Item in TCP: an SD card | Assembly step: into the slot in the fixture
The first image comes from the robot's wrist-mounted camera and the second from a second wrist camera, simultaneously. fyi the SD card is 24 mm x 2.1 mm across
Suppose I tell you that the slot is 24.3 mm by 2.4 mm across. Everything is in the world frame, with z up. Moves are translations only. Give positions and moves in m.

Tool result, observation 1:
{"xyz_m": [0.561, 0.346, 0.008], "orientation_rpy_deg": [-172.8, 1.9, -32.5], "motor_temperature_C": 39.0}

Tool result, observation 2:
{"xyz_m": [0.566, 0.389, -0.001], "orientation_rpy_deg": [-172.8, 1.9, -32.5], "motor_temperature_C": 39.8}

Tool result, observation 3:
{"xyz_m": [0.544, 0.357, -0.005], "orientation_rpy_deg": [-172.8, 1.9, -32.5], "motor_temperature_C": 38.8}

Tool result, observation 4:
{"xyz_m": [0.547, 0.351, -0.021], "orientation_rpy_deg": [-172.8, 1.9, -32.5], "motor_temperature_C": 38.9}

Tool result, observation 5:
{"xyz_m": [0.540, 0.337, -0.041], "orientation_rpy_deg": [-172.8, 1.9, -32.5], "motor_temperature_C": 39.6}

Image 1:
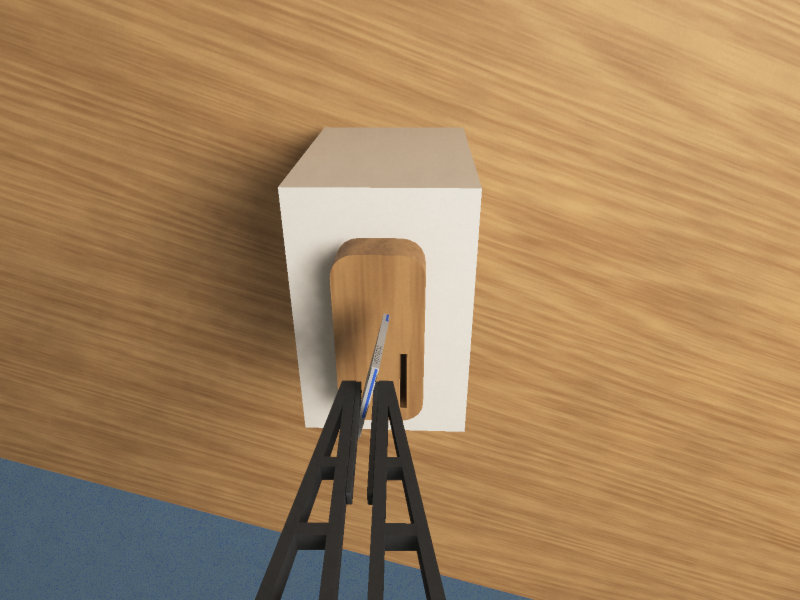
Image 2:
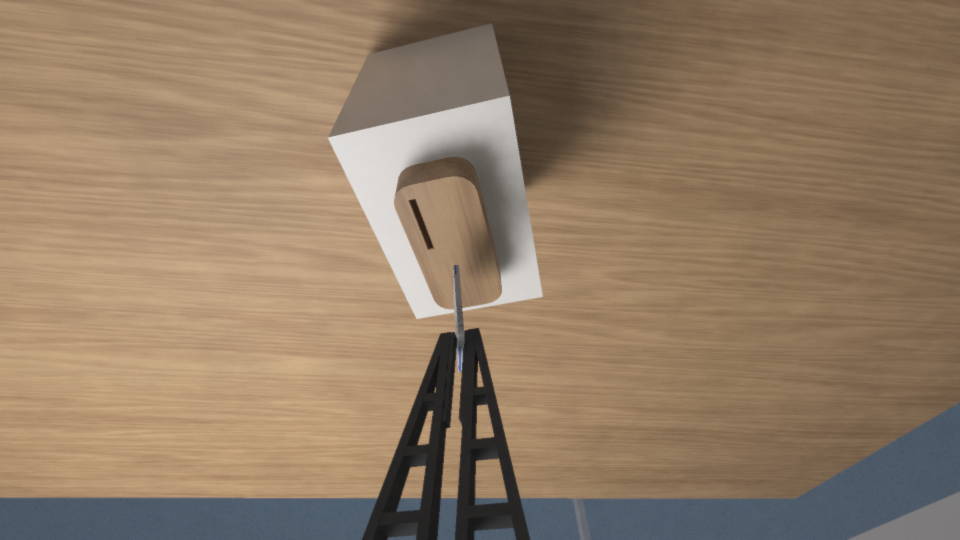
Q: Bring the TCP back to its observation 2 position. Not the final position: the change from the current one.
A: [0.026, 0.052, 0.040]
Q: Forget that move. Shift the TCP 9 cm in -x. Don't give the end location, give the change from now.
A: [-0.090, 0.000, 0.000]
